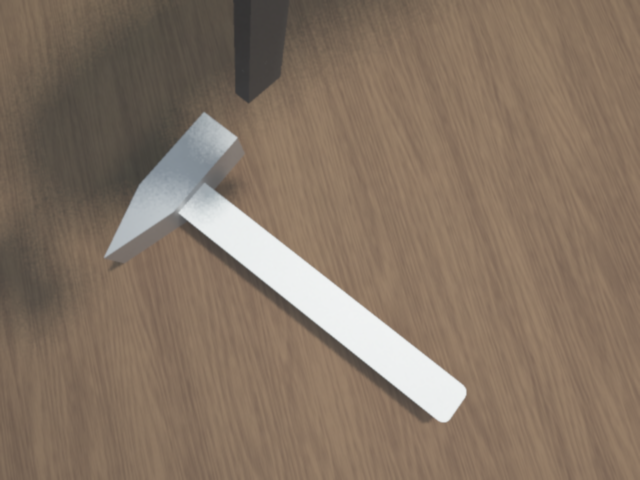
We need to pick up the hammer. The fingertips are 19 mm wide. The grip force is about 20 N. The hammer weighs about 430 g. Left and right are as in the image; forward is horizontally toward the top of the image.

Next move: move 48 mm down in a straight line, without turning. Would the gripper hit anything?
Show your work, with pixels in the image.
Path of the gripper's tip: [192, 34] to [219, 93]
Height above the table: 97 mm to 49 mm
Nothing is in the way.
Answer: No
